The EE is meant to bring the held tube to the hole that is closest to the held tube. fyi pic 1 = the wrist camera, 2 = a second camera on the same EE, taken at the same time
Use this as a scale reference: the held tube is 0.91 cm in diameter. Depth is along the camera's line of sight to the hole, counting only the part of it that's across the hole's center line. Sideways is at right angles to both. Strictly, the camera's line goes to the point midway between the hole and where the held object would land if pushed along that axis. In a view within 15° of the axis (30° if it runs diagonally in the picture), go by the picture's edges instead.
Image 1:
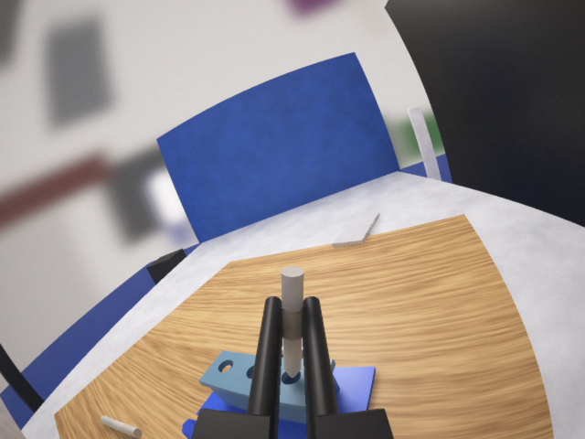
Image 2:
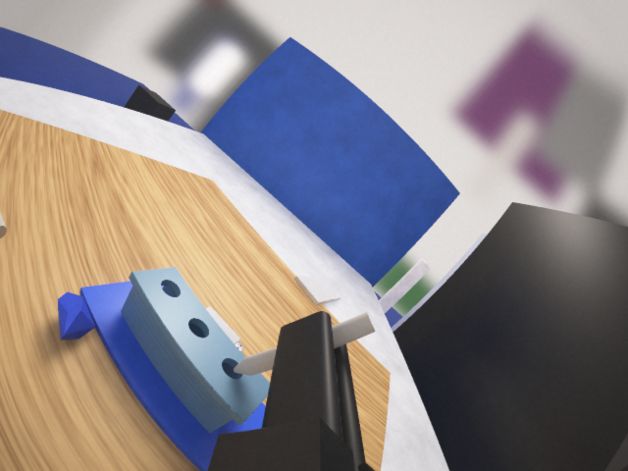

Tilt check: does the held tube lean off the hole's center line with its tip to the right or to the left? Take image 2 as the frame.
left
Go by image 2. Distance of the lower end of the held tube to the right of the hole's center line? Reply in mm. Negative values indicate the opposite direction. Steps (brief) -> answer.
Tip at [234, 370], hole at [232, 368]
Gap along the axis ≈ 0.6 mm
Pushed straight in, it lands at [234, 370]
Its miss has a component of 2.9 px to the right
Scale that way ≈ 2.11 px/mm
Offset = 2.9 / 2.11 = 1.4 mm
Answer: 1.4
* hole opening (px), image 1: [290, 376]
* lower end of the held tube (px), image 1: [292, 376]
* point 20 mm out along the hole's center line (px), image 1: [276, 354]
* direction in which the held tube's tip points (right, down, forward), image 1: [0.00, 0.97, 0.26]
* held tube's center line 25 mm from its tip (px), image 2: [280, 356]
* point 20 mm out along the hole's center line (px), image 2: [256, 346]
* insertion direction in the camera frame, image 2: [-0.67, 0.72, 0.17]
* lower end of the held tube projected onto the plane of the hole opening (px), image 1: [292, 376]
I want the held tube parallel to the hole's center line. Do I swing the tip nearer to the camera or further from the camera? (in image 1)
nearer
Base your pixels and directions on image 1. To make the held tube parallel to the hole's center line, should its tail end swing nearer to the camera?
no
